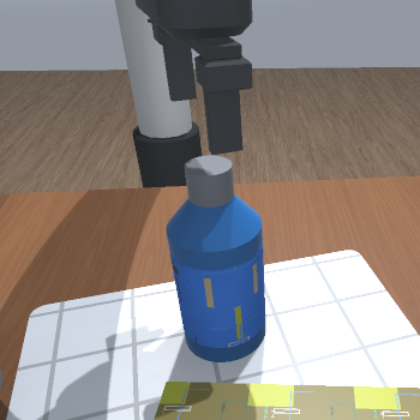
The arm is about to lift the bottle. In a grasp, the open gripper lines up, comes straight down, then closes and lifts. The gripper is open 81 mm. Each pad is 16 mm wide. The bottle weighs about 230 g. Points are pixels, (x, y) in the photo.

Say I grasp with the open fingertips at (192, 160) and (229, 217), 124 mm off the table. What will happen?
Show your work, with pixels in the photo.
Way in: clear.
The fingers overlap it by 15 mm from their tips.
Width at the pads: 27 mm
Once gripped, the pads press on it head-on.
Weight: about 230 g
Center of mass: (219, 272), 0 mm horizontally from the middle of where it's gripped
The pads can hold that.
Answer: It's held firmly, and lifts cleanly.
